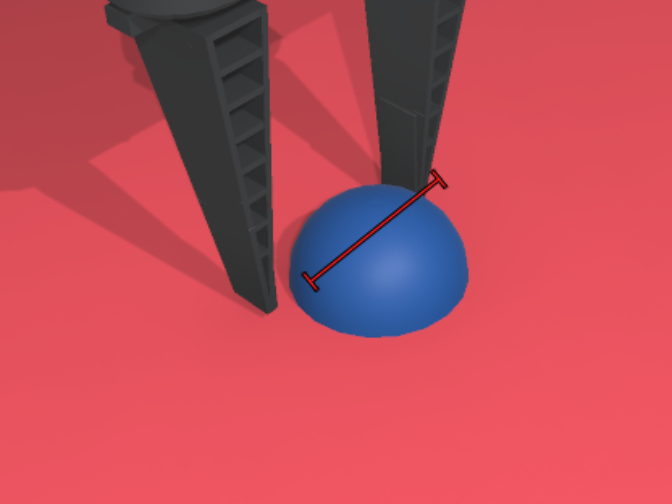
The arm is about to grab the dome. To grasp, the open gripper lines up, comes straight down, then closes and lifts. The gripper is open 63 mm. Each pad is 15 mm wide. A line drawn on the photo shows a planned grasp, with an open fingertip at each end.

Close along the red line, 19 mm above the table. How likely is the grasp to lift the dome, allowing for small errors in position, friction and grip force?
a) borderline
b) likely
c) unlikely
c
